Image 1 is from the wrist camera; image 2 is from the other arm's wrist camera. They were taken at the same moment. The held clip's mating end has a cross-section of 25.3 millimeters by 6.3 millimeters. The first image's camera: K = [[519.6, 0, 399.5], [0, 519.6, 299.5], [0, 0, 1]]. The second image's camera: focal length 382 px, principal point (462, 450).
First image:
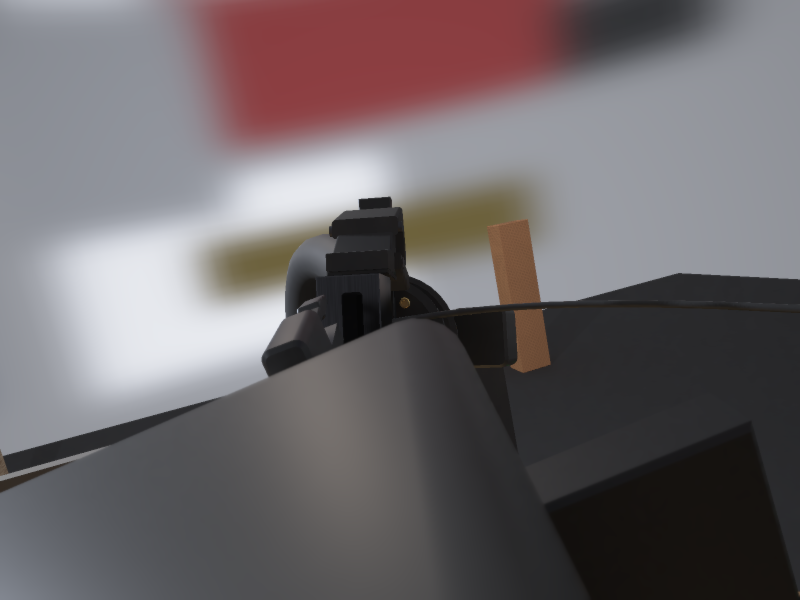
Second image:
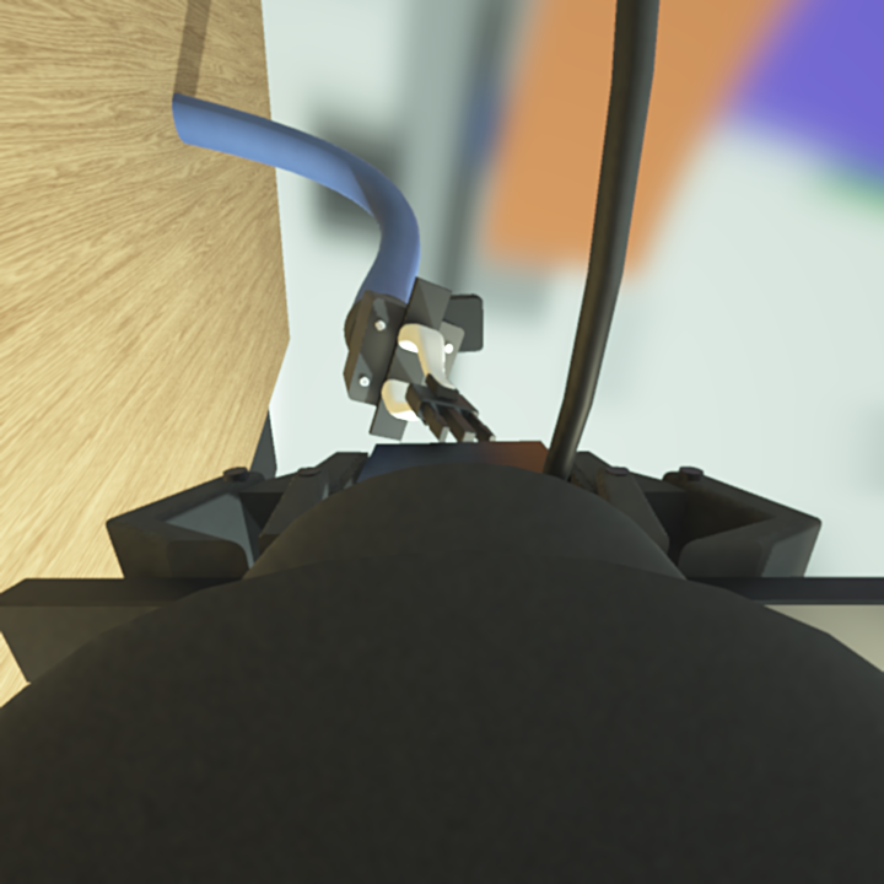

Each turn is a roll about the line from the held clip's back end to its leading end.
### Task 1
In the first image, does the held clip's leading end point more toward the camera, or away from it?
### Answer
Away
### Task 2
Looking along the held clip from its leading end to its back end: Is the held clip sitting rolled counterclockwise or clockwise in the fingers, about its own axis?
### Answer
Counterclockwise
